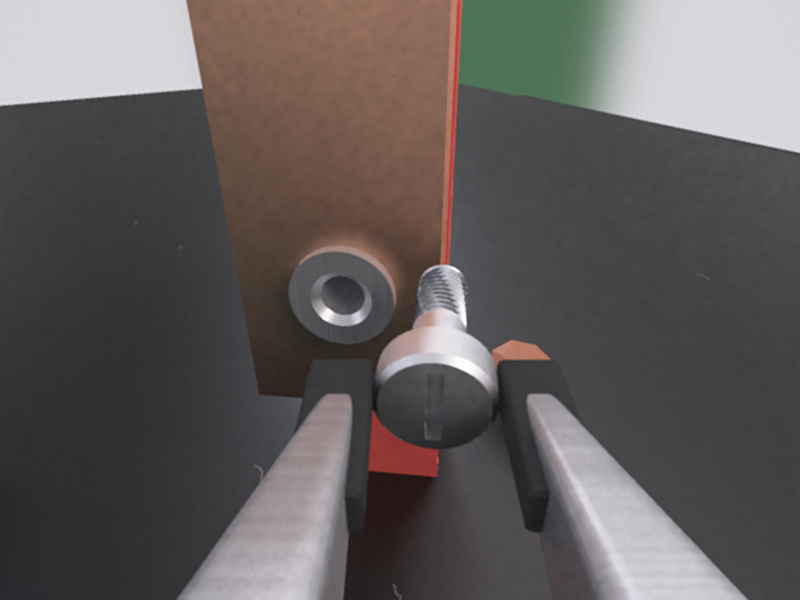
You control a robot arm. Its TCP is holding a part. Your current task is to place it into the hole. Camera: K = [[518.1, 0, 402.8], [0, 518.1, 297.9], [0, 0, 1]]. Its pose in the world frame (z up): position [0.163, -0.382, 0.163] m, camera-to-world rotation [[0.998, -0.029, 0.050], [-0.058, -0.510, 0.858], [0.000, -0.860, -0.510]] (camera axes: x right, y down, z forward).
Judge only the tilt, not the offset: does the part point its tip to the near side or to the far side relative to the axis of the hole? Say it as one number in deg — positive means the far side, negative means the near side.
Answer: 0
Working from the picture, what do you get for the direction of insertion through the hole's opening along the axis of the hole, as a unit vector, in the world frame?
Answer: [0.17, 0.99, 0.00]
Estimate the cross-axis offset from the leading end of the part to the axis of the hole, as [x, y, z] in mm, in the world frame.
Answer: [-23.6, 4.1, -10.3]
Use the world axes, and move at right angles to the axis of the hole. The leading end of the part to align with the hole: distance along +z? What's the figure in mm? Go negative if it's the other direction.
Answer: -10.3
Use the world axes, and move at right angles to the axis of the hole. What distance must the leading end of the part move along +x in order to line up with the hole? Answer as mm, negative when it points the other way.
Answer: -23.6
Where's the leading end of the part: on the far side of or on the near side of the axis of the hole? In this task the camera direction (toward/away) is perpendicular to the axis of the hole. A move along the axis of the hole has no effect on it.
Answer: Near side
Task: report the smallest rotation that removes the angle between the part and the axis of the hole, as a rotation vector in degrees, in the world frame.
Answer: [-1, 0, -1]
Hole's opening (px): [340, 300]
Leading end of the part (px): [442, 284]
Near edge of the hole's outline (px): [345, 280]
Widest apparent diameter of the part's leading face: 46 px
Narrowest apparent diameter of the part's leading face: 40 px
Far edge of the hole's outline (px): [336, 318]
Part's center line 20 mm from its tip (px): [438, 341]
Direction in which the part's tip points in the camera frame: [0.10, -0.52, 0.85]
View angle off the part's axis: 30 deg
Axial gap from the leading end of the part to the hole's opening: 8.4 mm
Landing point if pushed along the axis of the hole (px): [444, 266]
